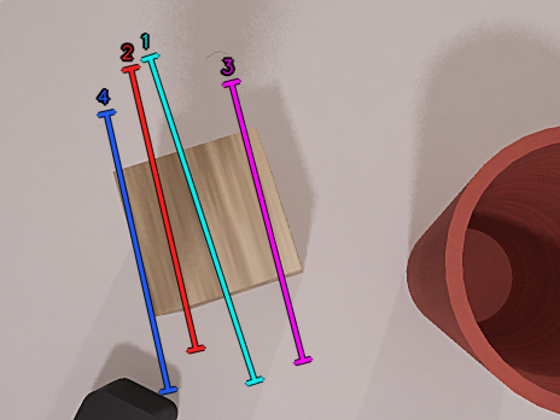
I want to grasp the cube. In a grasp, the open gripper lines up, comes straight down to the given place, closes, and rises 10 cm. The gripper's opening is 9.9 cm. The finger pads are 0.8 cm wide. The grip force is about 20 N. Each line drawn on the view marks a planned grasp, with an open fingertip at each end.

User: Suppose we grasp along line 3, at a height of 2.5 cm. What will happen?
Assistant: It's held firmly, and lifts cleanly.
